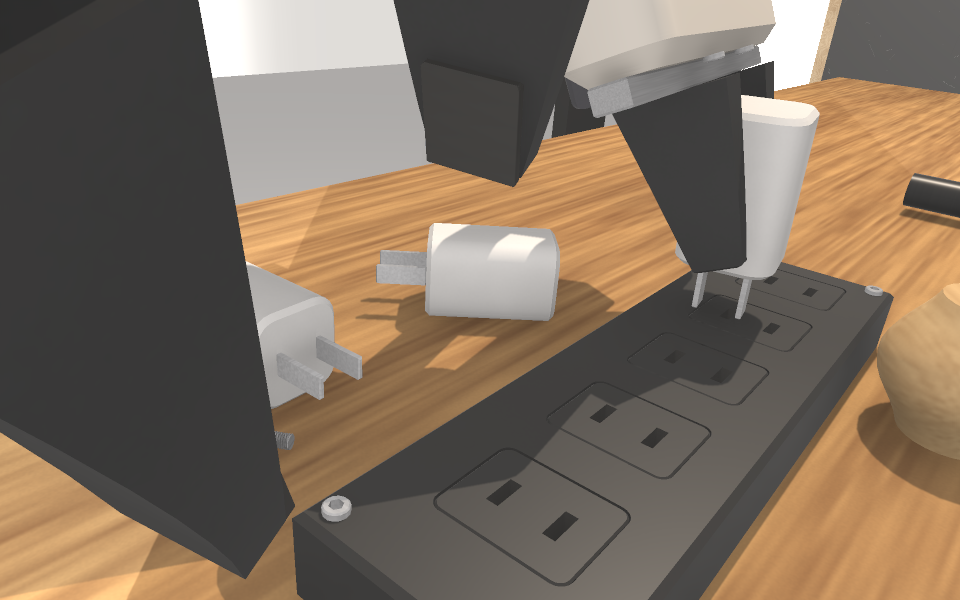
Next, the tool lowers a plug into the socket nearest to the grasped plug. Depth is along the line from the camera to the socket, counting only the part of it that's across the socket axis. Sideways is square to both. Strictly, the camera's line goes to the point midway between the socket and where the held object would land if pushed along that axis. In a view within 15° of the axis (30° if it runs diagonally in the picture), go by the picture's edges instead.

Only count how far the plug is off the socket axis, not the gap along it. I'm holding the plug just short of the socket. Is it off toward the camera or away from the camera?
It's off away from the camera.
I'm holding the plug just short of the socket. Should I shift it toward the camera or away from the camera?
I should shift it toward the camera.
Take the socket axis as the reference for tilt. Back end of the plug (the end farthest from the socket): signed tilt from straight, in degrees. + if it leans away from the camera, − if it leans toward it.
-2°
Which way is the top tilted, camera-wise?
Toward the camera.
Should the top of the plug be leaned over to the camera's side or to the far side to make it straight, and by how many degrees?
To the far side, 2 degrees.
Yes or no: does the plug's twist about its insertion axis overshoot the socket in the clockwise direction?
No
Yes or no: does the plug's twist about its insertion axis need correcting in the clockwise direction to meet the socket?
Yes
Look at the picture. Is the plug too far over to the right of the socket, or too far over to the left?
left
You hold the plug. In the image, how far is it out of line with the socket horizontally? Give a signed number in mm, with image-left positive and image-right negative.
+9.4 mm
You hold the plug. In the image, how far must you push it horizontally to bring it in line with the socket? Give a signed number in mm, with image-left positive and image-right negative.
-9.4 mm
